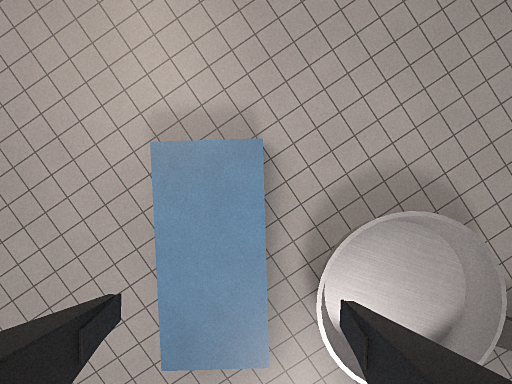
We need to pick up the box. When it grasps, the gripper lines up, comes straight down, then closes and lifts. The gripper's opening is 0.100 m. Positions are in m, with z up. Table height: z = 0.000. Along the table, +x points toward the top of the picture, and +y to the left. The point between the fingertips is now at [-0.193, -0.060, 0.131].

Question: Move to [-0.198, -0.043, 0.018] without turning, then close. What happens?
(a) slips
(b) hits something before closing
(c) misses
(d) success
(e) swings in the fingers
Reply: d
